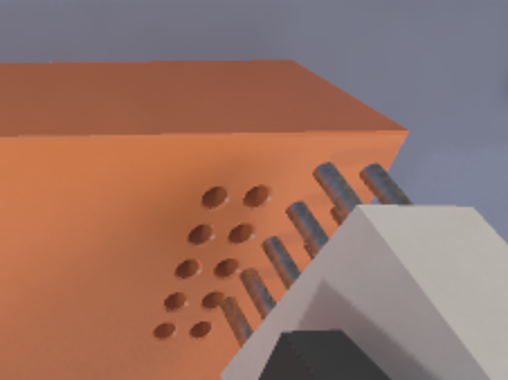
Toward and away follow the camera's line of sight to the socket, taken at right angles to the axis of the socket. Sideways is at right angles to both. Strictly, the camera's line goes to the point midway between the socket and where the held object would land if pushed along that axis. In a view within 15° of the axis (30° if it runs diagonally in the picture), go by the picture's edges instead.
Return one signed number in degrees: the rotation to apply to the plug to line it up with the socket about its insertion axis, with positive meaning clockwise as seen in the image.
-3
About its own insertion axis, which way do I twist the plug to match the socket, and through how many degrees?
Counterclockwise, through 3 degrees.
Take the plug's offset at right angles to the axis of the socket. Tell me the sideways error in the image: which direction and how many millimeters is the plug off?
Right, 8.7 mm
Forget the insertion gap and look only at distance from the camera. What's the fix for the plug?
Move it away from the camera.
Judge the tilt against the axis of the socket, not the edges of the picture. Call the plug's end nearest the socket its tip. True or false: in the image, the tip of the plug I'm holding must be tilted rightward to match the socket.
False
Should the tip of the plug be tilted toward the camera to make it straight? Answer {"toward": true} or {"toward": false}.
{"toward": false}
